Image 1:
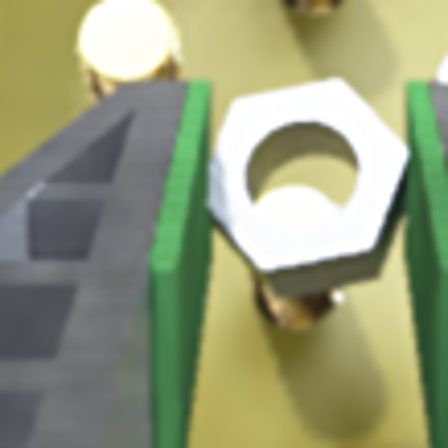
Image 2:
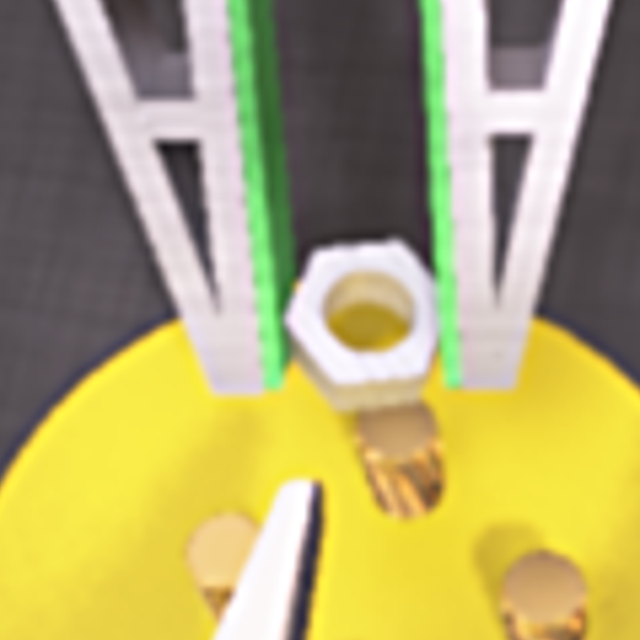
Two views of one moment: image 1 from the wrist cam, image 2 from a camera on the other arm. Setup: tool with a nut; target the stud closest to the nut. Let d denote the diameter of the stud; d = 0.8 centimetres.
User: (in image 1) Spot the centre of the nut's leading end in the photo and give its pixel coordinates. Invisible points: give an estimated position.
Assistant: (314, 209)
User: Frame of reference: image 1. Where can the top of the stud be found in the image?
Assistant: (294, 232)
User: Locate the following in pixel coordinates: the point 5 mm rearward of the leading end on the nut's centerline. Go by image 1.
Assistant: (305, 182)
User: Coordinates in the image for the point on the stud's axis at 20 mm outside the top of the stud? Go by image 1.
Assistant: (292, 140)
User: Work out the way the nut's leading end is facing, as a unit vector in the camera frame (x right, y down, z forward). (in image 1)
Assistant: [0.13, 0.50, 0.86]
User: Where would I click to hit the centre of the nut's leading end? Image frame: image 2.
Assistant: (366, 343)
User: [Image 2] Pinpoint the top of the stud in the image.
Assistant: (395, 424)
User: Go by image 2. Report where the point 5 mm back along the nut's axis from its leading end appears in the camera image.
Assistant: (368, 320)
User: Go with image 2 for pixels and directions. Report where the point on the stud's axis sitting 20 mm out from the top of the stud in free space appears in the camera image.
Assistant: (375, 326)
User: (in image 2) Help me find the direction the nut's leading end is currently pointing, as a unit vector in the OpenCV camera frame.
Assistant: [-0.12, 0.33, 0.93]
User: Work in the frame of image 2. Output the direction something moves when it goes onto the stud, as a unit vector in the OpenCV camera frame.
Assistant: [0.01, 0.39, 0.92]
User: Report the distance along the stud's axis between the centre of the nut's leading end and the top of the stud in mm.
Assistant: 12 mm
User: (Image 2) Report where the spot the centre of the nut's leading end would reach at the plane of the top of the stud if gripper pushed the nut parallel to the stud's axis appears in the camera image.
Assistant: (379, 402)
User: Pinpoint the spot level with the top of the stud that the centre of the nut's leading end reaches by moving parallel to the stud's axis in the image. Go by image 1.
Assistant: (314, 261)
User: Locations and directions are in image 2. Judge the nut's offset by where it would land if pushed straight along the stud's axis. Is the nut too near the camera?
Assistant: No
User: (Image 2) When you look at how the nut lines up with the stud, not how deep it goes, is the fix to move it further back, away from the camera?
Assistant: No
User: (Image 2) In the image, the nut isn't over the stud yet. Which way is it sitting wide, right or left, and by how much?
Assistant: Left, 1 mm
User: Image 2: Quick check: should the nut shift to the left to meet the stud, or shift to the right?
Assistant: It should shift to the right.
